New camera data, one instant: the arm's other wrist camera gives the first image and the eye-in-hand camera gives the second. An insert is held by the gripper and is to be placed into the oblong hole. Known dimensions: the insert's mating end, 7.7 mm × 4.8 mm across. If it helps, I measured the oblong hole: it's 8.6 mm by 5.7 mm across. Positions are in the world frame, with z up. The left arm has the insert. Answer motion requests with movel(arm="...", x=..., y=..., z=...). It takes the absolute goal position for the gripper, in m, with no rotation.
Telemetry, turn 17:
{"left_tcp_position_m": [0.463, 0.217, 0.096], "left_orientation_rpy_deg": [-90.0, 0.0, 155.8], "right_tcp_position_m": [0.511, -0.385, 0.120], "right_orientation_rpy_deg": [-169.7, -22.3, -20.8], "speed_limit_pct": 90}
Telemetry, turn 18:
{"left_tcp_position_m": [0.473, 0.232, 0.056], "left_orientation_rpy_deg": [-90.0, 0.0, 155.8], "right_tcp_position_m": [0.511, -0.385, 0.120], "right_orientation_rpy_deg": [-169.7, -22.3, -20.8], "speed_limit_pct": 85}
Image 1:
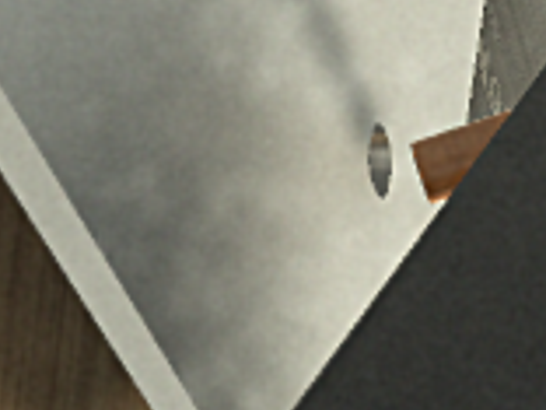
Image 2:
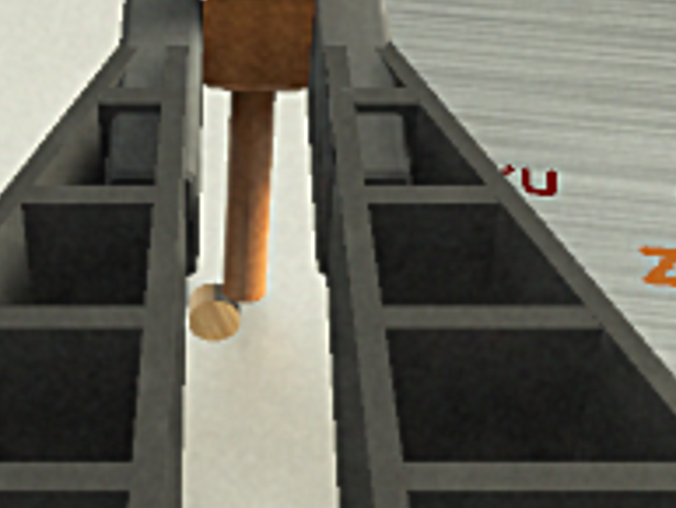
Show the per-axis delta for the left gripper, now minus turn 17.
[0.010, 0.015, -0.040]
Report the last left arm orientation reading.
[-90.0, 0.0, 155.8]
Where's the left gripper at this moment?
[0.473, 0.232, 0.056]
